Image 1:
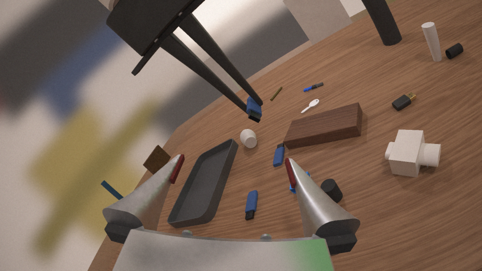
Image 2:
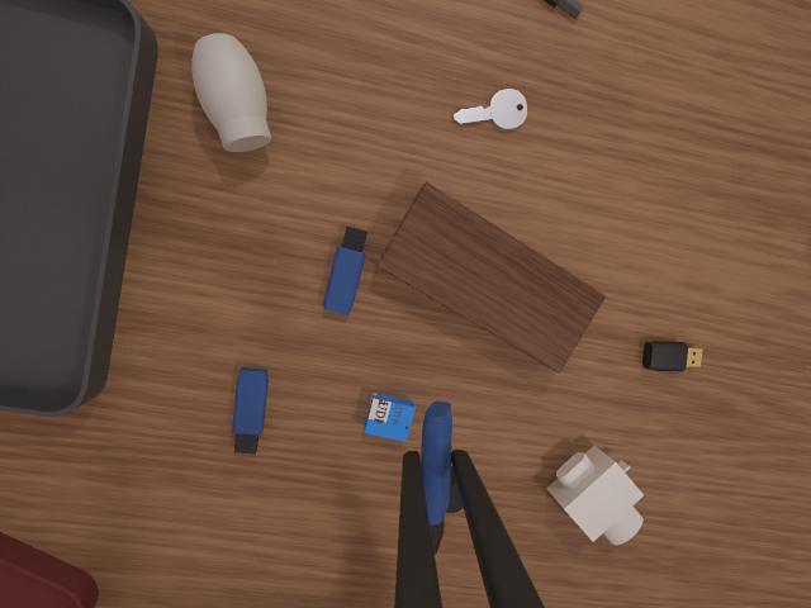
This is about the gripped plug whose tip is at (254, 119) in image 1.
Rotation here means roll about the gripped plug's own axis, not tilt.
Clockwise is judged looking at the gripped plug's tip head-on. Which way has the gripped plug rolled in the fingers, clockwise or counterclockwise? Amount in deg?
counterclockwise, 20.9°
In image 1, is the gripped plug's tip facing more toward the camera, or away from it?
toward
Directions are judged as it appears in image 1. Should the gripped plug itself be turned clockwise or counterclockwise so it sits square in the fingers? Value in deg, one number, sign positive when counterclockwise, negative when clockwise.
-20.9
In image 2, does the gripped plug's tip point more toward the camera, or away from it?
away
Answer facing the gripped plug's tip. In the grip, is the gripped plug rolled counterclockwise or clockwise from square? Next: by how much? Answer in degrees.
counterclockwise, 20.9°
